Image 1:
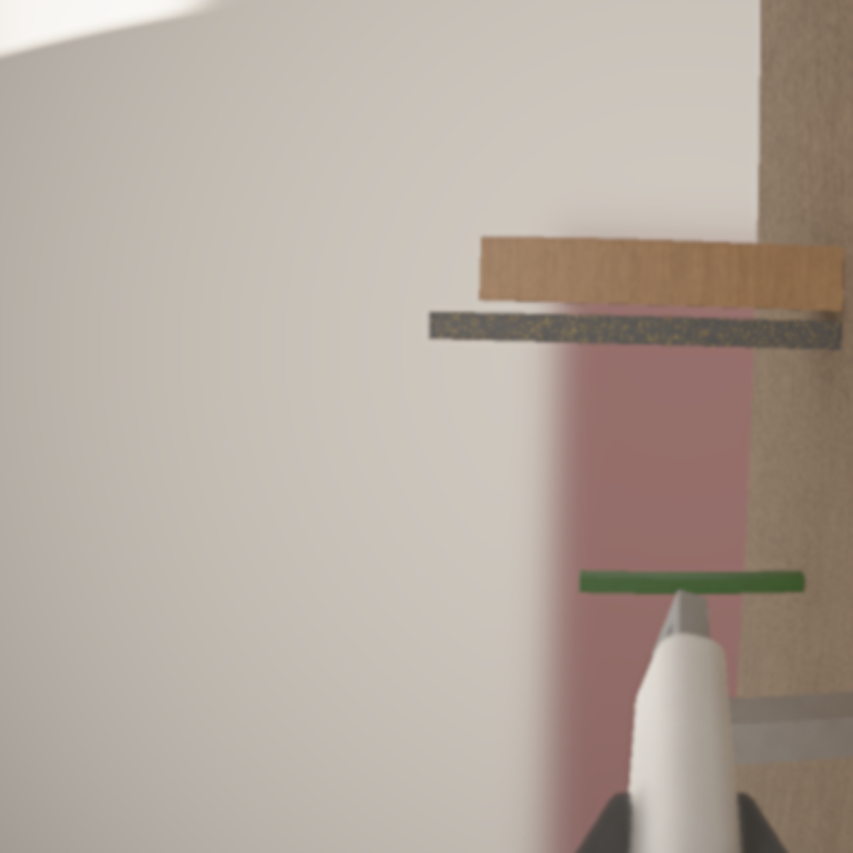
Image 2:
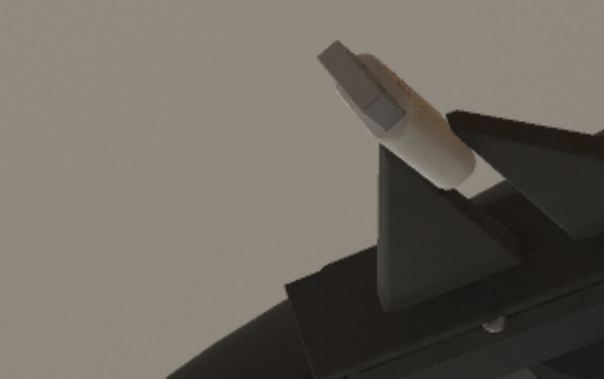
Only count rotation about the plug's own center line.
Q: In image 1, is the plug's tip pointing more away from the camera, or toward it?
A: away
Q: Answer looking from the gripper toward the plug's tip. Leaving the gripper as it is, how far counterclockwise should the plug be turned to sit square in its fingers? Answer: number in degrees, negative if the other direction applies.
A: 18
